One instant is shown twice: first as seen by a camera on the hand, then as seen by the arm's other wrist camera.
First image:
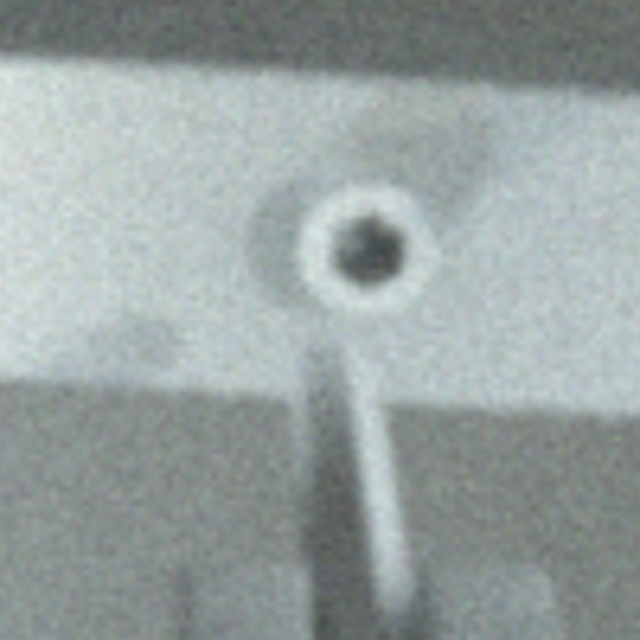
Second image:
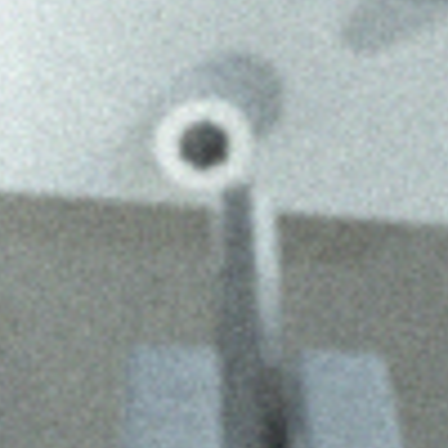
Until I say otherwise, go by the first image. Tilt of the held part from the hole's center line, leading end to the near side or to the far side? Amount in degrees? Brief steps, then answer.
If it were straight, the held part would be seen about 22° from end-on
It's seen about 20° from end-on
Its tail end leans 22 - 20 = 2° to the near side, so its leading end points to the far side
So: Far side, 2 deg
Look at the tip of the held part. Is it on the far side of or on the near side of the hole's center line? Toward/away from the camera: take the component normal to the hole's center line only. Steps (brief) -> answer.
The first image: leading end at [330, 375], hole at [368, 251]
The second image: leading end at [242, 208], hole at [203, 145]
Let g be the gap along the axis, d the offset away from the first image's camera, and s the offset to the right in the first image
s ≈ -4.4 mm
In the first image it looks 9.8 mm out along the axis: 0.34 g + 0.94 d + 0.03 s = 9.8
In the second image it looks 7.5 mm out along the axis: 0.38 g - 0.93 d + 0.05 s = 7.5
Solving: g = 24.5 mm, d = 1.7 mm
So: Far side
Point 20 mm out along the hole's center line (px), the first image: [378, 330]
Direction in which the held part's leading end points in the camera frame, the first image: [-0.03, -0.42, 0.91]
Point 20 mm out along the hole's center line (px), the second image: [205, 207]
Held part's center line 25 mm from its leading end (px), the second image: [246, 313]
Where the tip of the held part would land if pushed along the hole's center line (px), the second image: [236, 131]
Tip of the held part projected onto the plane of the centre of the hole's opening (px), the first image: [322, 274]
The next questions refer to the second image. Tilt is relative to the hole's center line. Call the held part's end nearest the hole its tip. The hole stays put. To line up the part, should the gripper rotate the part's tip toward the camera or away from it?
Rotate the tip 3° away from the camera.
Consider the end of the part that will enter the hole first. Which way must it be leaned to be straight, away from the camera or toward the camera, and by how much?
Away from the camera, 3°
